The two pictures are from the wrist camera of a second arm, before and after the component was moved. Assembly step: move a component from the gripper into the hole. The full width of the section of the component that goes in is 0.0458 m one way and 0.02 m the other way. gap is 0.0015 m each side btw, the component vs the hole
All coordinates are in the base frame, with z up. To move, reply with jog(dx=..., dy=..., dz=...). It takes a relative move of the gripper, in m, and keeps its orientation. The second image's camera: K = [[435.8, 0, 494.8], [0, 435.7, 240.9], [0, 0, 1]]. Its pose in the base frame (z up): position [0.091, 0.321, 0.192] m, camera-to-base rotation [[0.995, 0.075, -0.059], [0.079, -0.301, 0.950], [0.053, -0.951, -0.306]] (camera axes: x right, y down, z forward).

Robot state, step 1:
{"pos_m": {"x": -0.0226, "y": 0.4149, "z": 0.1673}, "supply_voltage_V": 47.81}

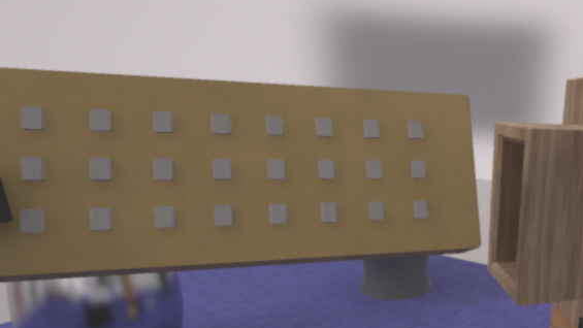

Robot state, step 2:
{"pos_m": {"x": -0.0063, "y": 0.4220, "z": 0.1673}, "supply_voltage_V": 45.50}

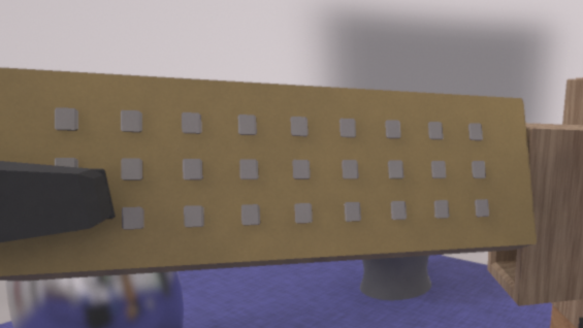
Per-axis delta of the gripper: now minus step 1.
{"x": 0.0163, "y": 0.0071, "z": 0.0000}
